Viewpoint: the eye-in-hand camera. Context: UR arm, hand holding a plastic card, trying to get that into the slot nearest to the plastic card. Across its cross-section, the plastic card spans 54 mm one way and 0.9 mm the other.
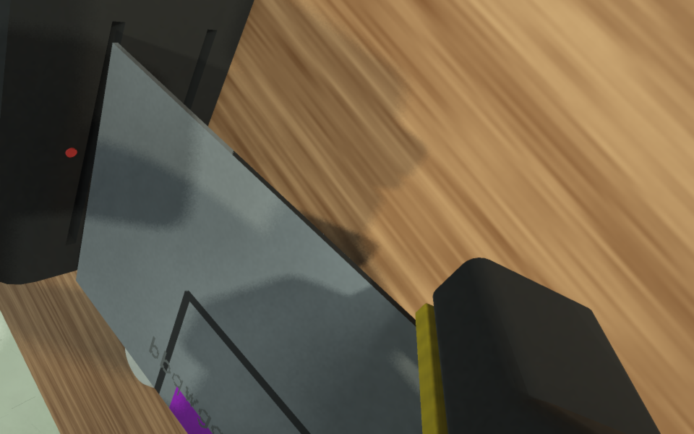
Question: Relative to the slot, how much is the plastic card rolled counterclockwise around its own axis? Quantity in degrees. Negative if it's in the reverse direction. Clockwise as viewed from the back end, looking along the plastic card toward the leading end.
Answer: 0.0
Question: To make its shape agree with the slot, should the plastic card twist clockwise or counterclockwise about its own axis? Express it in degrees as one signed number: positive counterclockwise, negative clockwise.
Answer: 0.0
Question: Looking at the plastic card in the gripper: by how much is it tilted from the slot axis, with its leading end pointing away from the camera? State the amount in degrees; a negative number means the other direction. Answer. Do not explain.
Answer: +4.3
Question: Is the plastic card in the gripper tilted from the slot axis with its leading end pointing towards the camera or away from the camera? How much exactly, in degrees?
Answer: Away, 4.3°
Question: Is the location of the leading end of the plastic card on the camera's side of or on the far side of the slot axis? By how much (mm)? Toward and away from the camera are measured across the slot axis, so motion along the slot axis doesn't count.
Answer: Camera's side, 2.2 mm
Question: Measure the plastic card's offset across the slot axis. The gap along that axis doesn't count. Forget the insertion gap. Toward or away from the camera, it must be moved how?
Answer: Away from the camera
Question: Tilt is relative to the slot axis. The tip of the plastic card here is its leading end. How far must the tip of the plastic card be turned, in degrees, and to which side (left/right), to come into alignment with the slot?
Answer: 3.2 degrees, right
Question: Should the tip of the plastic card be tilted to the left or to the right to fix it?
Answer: The tip should be tilted to the right.
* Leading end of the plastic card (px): [93, 177]
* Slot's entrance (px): [91, 149]
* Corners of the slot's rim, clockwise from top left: [112, 21], [125, 22], [75, 242], [65, 245]
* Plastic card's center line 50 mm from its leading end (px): [259, 372]
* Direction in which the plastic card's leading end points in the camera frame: [-0.69, -0.61, 0.39]
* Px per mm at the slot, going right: 5.3
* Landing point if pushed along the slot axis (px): [73, 150]
